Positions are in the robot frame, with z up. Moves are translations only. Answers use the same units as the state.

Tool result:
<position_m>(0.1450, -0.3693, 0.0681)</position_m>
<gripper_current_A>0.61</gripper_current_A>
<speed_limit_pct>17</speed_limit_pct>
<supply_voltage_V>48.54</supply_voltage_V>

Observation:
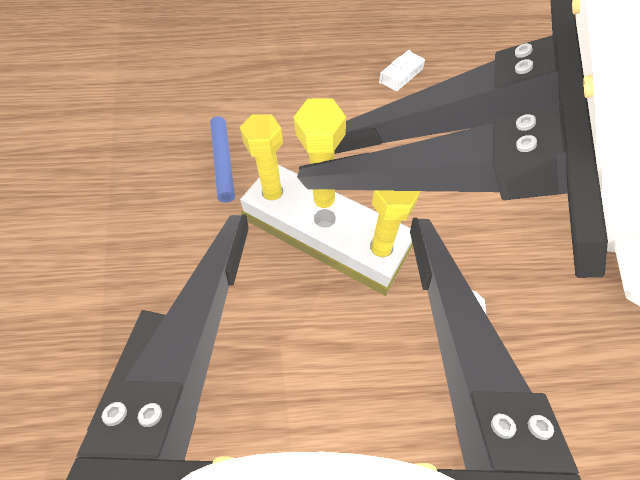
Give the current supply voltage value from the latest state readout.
48.54 V
